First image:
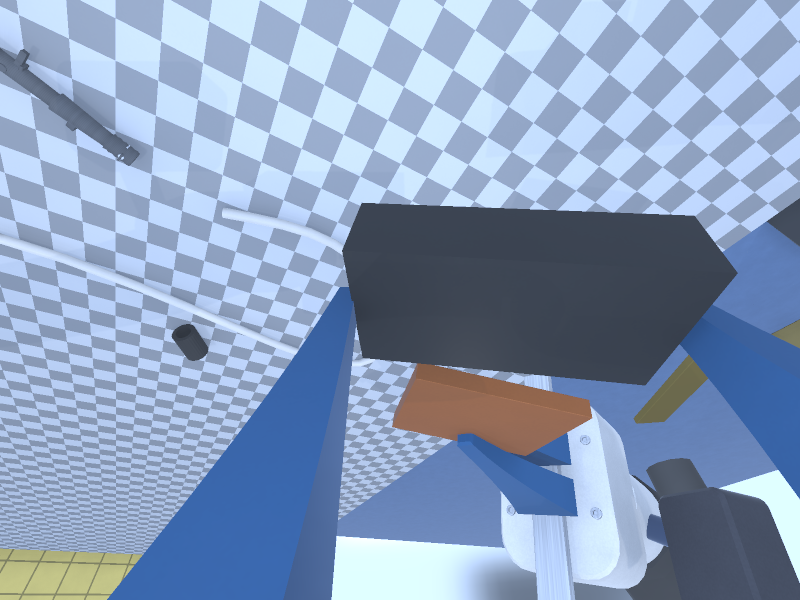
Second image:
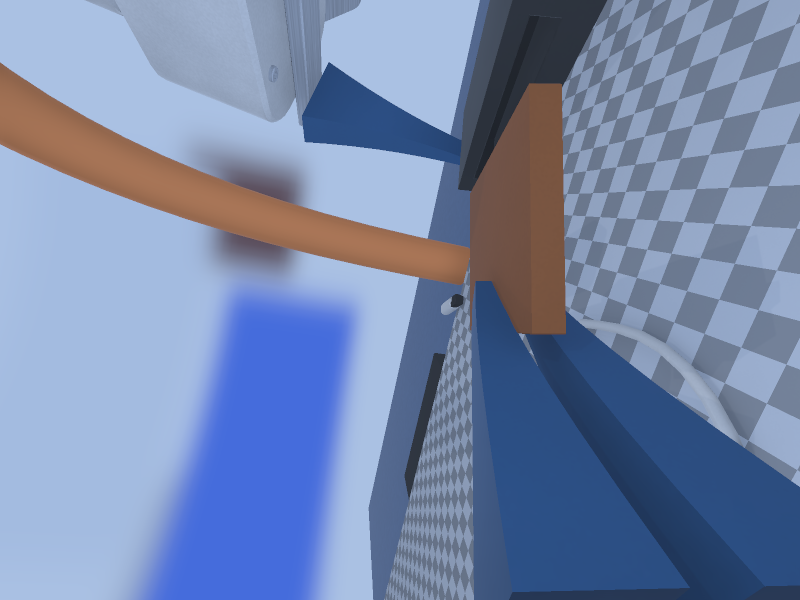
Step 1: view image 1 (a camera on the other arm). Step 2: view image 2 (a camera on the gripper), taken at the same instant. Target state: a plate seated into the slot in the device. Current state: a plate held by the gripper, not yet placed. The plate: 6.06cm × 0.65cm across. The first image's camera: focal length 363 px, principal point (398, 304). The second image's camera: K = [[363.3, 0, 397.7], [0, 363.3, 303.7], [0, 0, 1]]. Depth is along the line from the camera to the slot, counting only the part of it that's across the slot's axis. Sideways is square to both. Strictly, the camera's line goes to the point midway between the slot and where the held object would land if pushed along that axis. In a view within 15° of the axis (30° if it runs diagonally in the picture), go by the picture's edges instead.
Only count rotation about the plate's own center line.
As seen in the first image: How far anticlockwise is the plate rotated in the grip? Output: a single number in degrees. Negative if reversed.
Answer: -1
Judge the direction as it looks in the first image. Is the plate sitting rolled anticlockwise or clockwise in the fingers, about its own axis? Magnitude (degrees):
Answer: Clockwise, 1 deg
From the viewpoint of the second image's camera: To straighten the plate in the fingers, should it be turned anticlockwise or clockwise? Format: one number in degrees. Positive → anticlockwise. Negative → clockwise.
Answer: -1
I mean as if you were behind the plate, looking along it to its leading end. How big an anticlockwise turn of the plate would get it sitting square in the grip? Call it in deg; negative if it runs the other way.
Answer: -1
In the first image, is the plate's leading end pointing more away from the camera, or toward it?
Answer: Toward
